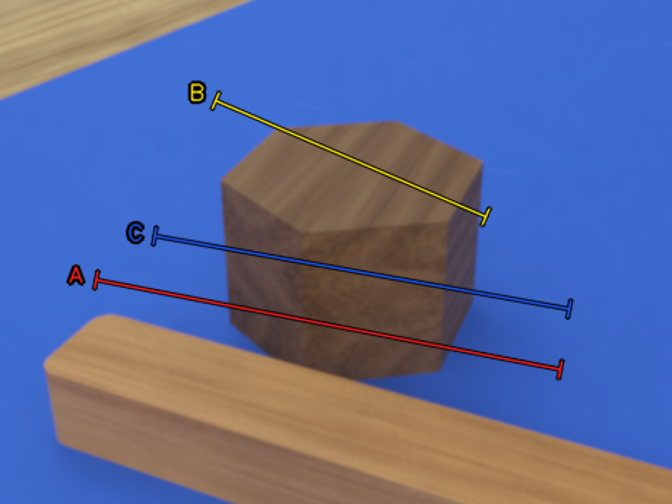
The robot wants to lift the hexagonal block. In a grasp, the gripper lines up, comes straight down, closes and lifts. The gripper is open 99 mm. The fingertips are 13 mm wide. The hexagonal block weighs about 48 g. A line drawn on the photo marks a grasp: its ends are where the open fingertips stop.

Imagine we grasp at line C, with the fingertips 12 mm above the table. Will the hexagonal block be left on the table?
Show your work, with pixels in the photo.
Open fingertips: [154, 235] and [569, 309]
Way in: clear.
The fingers overlap it by 25 mm from their tips.
Width at the pads: 49 mm
Once gripped, the pads press on it head-on.
Weight: about 48 g
Center of mass: [354, 243], 1 mm horizontally from the middle of where it's gripped
The pads can hold that.
Answer: No
